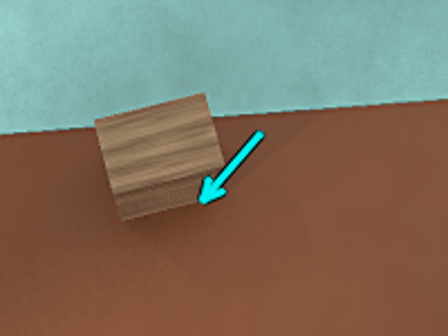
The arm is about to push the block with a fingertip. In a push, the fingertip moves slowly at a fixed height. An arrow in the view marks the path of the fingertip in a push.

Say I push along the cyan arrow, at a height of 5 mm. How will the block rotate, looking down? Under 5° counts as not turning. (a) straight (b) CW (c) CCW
b
